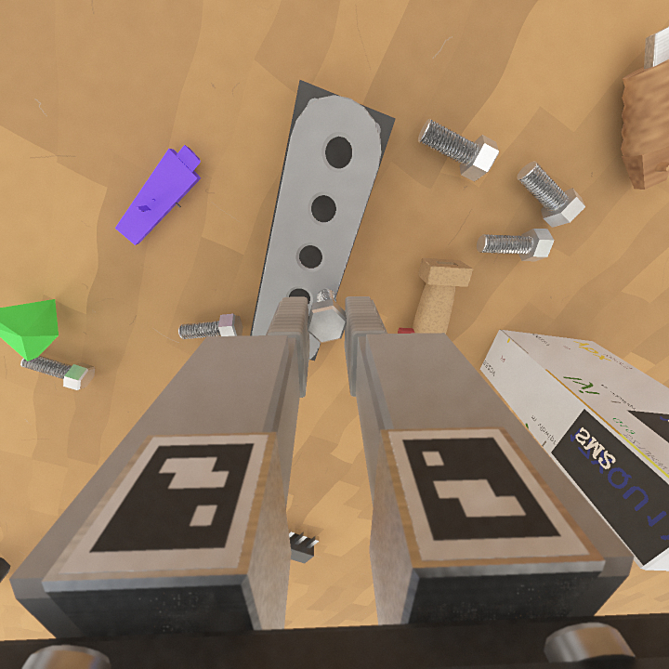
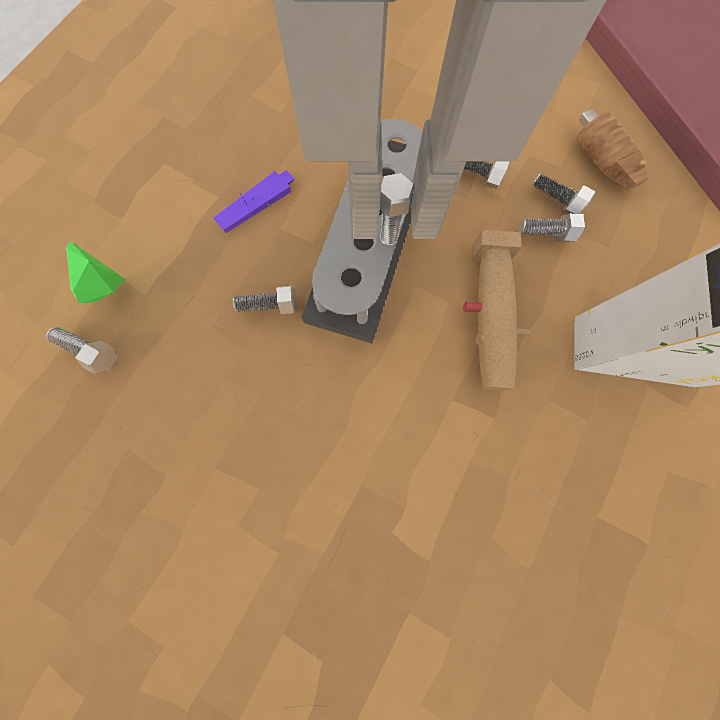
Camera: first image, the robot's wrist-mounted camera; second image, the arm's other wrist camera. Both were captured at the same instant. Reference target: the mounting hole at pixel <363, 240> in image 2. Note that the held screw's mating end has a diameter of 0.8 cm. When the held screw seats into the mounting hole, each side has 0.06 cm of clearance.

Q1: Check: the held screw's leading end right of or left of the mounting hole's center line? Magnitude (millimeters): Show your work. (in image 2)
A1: Tip at (389, 238), mounting hole at (363, 240)
Gap along the axis ≈ 0.3 mm
Pushed straight in, it lands at (388, 238)
Its miss has a component of 25.0 px right
Scale that way ≈ 2.23 px/mm
Offset = 25.0 / 2.23 = 11.2 mm
Answer: 11.2 mm right
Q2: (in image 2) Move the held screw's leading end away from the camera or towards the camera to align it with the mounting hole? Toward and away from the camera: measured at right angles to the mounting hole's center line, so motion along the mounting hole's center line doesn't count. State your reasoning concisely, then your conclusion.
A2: Image 2: tip at (389, 238), mounting hole at (363, 240)
Image 1: tip at (326, 297), mounting hole at (299, 299)
Let g be the gap along the axis, d the offset away from image 2's camera, and s the offset to the right in image 2
s ≈ 11.2 mm
In image 2 it looks 1.2 mm out along the axis: 0.55 g + 0.83 d - 0.06 s = 1.2
In image 1 it looks -3.2 mm out along the axis: 0.38 g - 0.91 d - 0.14 s = -3.2
Solving: g = 0.4 mm, d = 2.0 mm
Answer: towards
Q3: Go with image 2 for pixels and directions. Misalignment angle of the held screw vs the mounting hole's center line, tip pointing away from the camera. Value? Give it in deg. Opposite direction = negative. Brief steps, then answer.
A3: Tip at (389, 238)
20 mm back along its center line: (393, 205)
If it were straight, that would be at (393, 207)
The difference has a component of 2.1 px away from the camera
At about 2.27 px/mm, that's 2.1 / 2.27 = 0.9 mm
Its rear end leans asin(0.9 / 20) = 3° that way, so its tip points towards the camera
Answer: -3
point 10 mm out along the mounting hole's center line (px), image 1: (297, 309)
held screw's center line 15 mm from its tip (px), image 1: (326, 310)
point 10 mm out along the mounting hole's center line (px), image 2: (364, 226)
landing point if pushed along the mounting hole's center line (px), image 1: (326, 297)
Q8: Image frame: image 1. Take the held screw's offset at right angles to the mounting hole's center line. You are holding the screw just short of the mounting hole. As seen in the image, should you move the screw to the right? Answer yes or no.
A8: No
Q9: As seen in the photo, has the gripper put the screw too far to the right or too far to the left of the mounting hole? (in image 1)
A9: It has put it too far to the right.
